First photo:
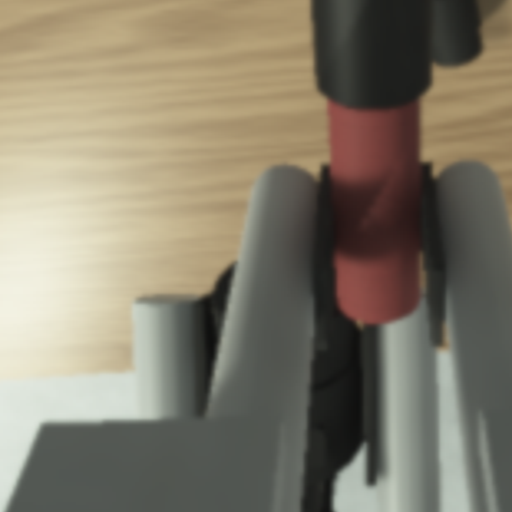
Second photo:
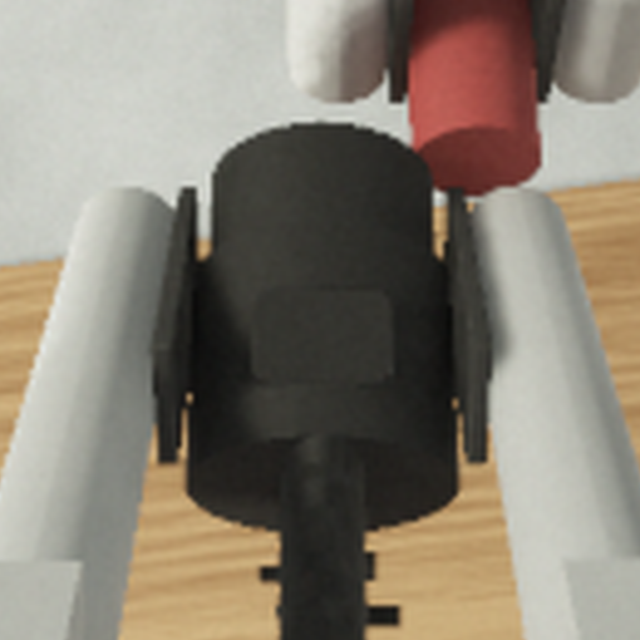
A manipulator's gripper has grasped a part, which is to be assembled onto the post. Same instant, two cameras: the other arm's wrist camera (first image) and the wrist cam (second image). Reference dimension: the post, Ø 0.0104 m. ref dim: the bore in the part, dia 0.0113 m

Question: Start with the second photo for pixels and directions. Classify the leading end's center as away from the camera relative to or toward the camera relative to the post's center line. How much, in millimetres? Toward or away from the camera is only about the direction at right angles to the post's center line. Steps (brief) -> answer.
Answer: The second photo: leading end at (321, 181), post at (476, 162)
The first photo: leading end at (282, 287), post at (379, 296)
Let g be the gap along the axis, d the offset away from the second photo's camera, and s the offset to the right in the second photo
s ≈ -12.4 mm
In the second photo it looks 0.7 mm out along the axis: 0.84 g + 0.53 d + 0.03 s = 0.7
In the first photo it looks -1.5 mm out along the axis: 0.77 g - 0.64 d + 0.04 s = -1.5
Solving: g = 0.2 mm, d = 1.8 mm
Answer: 1.8 mm away
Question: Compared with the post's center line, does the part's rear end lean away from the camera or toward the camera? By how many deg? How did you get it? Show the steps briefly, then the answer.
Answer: If it were straight, the part would be seen about 58° from end-on
It's seen about 58° from end-on
Its rear end leans 58 - 58 = 0°
Answer: 0 deg
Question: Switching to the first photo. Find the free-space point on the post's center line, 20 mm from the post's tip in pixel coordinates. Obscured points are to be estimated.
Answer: (382, 409)
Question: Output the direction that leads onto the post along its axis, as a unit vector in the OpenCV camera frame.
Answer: [-0.01, -0.82, -0.58]
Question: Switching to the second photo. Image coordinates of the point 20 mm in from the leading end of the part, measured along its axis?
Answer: (322, 409)
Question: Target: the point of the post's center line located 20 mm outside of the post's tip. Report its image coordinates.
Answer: (489, 392)
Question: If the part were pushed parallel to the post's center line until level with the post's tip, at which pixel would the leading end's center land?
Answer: (321, 179)
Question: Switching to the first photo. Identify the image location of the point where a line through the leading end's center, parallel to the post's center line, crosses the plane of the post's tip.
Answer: (282, 286)
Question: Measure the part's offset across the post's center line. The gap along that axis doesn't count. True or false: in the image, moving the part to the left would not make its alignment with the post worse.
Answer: False
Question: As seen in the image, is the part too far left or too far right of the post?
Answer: Too far left
